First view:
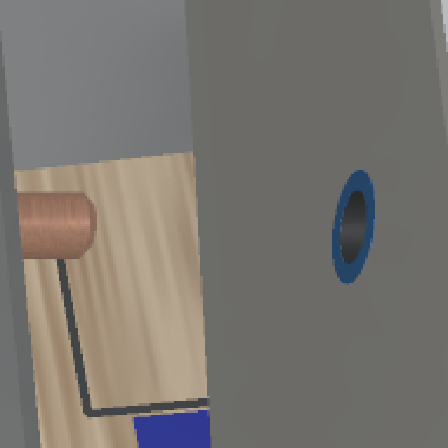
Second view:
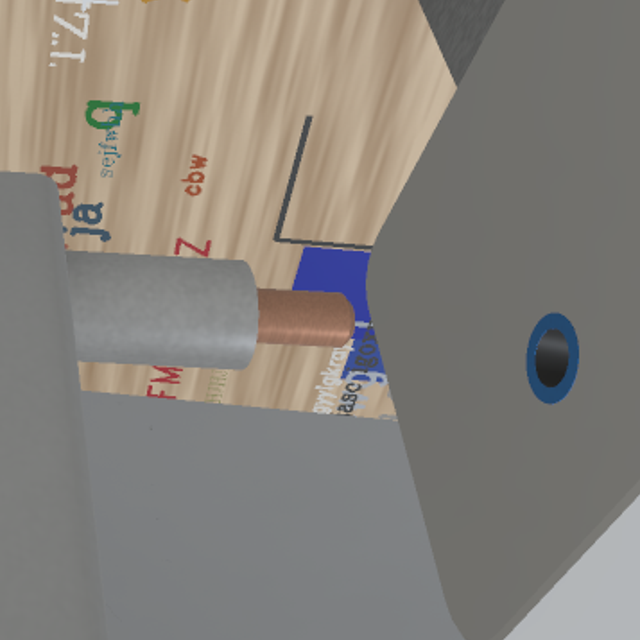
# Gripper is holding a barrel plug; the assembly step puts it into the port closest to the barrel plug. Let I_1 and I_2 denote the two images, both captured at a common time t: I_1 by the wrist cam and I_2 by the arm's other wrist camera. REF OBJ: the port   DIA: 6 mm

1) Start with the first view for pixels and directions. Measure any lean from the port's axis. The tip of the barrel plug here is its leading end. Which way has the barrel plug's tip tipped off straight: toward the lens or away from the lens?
Away from the lens, by 7°.
